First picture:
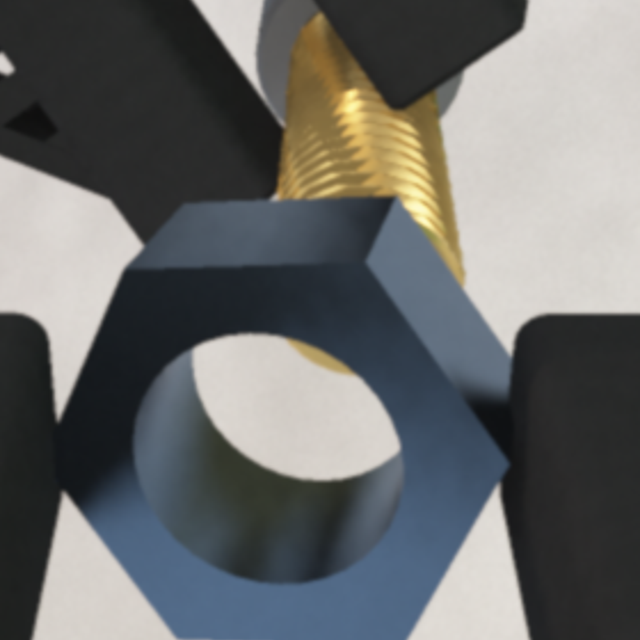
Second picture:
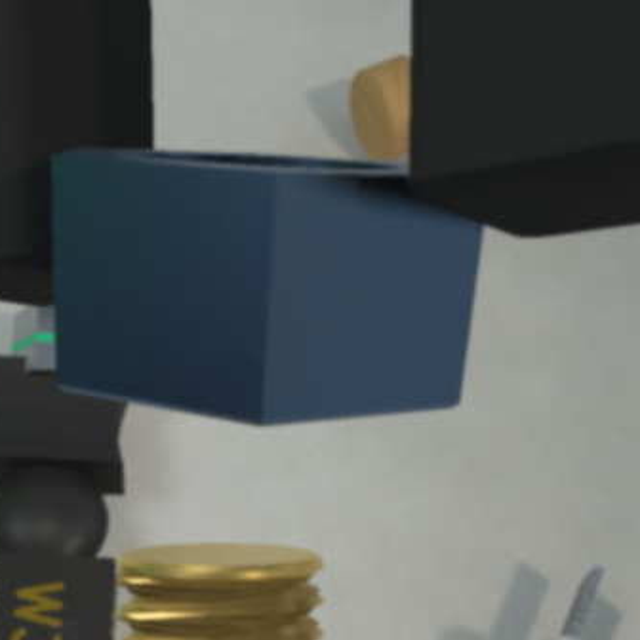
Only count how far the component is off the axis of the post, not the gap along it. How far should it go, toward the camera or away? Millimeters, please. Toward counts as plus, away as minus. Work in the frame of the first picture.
-1.1 mm
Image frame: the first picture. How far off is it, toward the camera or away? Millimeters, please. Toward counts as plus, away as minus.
+1.1 mm
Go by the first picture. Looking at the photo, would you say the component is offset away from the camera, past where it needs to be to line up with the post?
No
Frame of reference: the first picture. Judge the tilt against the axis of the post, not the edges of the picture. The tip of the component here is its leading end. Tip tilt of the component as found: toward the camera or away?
As found, the tip is tilted 9° away from the camera.
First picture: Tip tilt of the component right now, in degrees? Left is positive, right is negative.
-10°
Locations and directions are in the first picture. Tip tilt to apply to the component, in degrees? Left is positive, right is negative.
+10°
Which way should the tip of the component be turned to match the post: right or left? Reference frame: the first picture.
Left
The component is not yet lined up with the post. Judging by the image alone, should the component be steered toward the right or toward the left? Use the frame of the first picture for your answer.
Toward the right
